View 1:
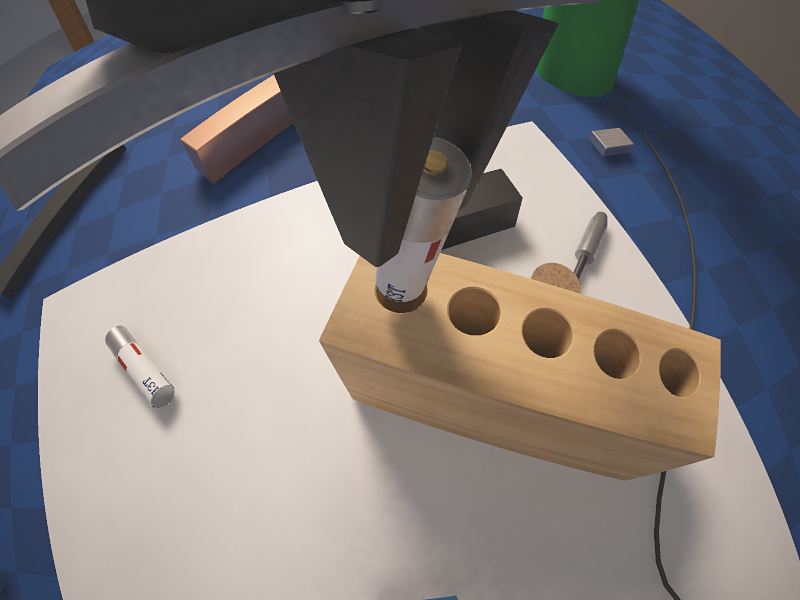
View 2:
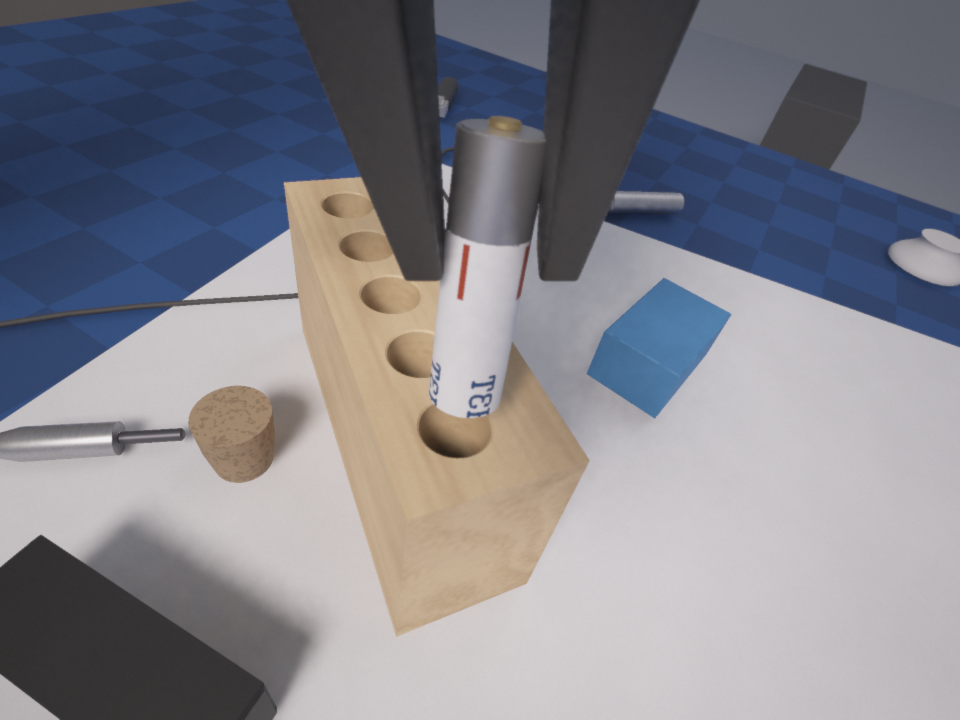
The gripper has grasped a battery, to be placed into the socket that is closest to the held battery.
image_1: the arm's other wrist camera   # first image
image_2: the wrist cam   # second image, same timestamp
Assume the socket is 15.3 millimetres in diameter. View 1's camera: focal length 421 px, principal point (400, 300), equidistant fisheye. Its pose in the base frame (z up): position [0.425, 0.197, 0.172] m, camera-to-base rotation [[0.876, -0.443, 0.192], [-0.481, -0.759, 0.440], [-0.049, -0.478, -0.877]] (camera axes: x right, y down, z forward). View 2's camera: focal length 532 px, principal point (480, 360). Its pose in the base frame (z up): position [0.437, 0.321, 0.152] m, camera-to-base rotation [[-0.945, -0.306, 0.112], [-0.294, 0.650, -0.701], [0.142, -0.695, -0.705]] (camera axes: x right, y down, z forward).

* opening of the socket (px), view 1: (401, 289)
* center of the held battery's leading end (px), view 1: (400, 278)
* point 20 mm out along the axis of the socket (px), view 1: (398, 250)
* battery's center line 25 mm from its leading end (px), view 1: (413, 234)
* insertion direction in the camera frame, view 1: [0.05, 0.48, 0.88]
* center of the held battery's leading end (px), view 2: (464, 396)
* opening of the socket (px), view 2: (455, 425)
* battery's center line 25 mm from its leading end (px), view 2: (481, 282)
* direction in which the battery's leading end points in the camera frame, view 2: [-0.13, 0.83, 0.54]
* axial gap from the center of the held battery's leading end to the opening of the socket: 8 mm
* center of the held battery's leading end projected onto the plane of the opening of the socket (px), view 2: (459, 422)
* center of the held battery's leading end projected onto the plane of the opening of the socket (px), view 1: (402, 293)
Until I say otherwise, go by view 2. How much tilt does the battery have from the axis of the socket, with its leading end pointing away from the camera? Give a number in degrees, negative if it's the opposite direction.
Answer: -12.1
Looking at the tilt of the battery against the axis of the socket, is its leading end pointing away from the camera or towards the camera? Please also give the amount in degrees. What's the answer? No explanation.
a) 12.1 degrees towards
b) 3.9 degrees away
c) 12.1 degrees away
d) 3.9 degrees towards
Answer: a
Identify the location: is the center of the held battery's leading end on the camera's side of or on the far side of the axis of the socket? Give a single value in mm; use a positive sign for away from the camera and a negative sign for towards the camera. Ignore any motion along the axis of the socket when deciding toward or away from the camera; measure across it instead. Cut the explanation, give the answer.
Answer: 1
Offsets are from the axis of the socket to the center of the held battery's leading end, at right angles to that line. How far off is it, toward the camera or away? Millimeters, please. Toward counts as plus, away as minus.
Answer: -1 mm
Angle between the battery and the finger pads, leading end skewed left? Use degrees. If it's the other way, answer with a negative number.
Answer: 8.1
